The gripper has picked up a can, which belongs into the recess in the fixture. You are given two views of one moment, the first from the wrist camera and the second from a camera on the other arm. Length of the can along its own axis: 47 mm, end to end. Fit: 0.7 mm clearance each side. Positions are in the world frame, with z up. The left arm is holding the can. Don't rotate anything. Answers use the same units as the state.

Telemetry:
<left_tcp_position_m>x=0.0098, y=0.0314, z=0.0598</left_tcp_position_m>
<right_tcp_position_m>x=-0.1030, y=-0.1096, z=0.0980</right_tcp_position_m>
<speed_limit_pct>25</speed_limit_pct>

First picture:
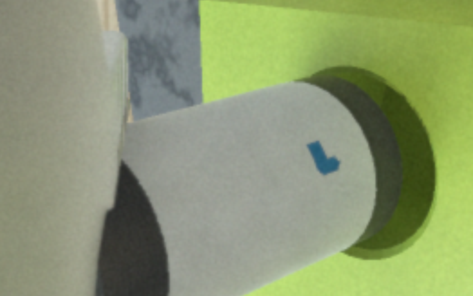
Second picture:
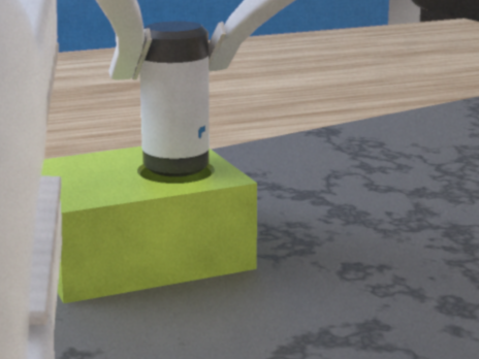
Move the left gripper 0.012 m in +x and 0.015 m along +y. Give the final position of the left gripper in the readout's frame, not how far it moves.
x=0.0218, y=0.0464, z=0.0598
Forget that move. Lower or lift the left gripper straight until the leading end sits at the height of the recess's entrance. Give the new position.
x=0.0098, y=0.0314, z=0.0596
